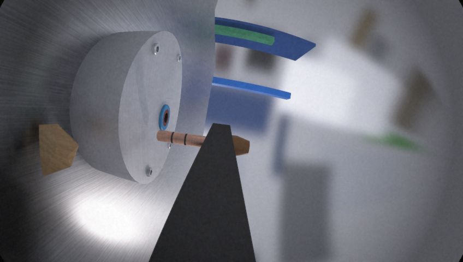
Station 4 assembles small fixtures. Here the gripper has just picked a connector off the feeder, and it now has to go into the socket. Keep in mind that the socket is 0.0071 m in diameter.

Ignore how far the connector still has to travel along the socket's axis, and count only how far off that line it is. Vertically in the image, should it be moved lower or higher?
Higher
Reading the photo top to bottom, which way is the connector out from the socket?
Toward the bottom
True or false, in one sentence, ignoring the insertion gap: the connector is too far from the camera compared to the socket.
False, it is not too far from the camera.
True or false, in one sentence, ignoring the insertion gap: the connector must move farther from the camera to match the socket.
True, it must move farther from the camera.
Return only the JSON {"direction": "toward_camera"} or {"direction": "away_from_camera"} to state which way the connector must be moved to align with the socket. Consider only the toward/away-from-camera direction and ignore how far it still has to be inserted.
{"direction": "away_from_camera"}
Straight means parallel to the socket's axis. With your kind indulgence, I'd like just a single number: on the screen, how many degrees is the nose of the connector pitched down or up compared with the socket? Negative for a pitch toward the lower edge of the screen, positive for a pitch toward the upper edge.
-2°
